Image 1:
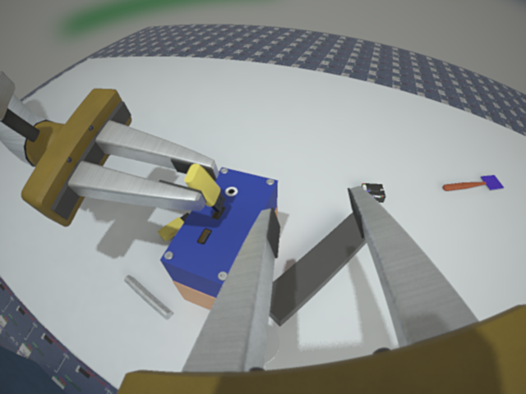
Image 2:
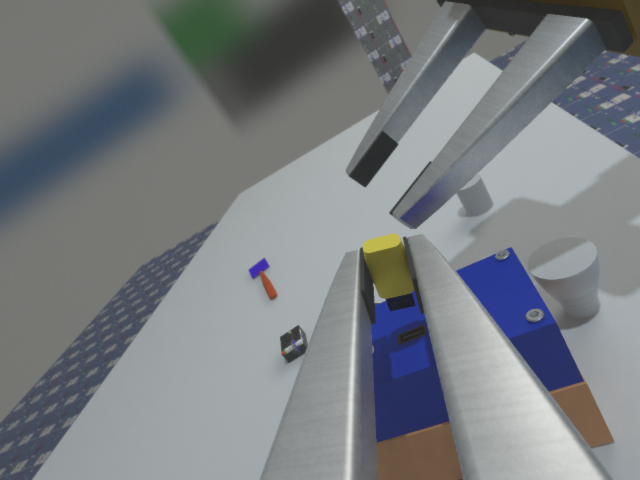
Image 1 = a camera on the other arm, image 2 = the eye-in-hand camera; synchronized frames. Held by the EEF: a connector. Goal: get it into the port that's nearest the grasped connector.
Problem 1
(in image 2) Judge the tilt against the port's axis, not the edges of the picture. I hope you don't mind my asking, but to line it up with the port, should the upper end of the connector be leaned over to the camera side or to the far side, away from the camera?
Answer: Far side

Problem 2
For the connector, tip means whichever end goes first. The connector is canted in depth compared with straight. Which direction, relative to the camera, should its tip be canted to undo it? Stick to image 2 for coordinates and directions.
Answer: Toward the camera

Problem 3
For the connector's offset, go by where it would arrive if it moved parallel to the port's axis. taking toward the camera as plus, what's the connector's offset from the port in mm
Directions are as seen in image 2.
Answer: -4 mm

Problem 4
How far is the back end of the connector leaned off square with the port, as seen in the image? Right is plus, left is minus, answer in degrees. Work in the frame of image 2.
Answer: 9°

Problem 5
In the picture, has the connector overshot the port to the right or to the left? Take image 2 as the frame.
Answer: It has overshot to the right.
